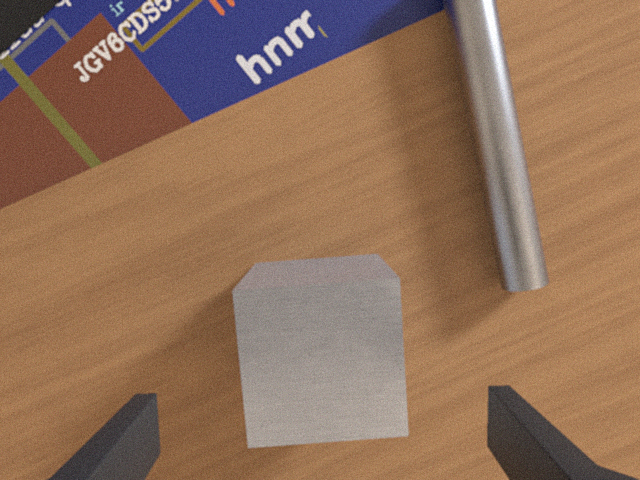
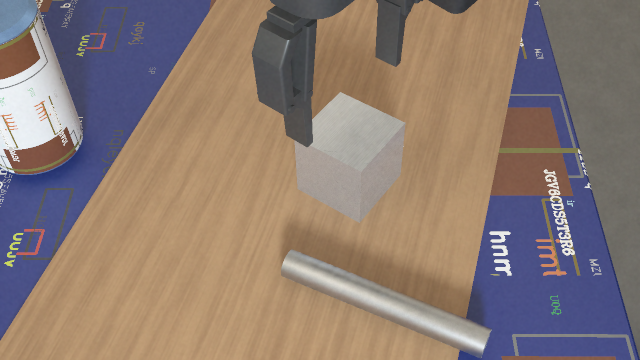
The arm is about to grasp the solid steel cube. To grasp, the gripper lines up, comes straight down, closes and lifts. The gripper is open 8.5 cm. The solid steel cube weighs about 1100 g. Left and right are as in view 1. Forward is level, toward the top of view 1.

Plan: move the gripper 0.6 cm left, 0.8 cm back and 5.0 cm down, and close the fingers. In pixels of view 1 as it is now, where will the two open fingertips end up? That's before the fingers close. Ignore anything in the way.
[190, 373] and [418, 368]

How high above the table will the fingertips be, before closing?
2.9 cm

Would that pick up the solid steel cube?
Yes.

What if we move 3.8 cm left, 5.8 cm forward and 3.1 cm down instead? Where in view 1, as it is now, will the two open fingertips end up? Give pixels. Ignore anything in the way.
[65, 198] and [336, 192]

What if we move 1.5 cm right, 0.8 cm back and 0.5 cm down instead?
[224, 442] and [534, 435]
